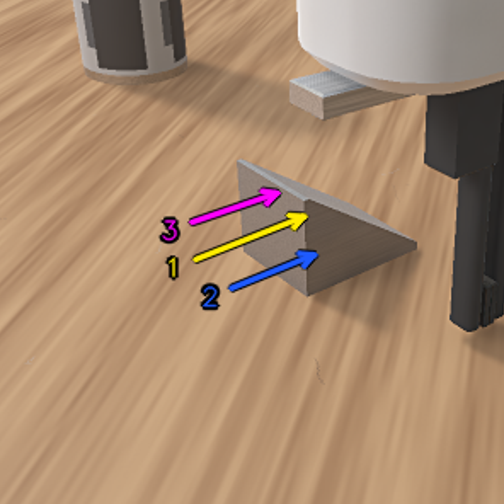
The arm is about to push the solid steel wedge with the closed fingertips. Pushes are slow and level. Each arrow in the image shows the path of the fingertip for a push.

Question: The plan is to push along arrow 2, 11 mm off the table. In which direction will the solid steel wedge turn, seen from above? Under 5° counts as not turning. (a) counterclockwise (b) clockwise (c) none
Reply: a
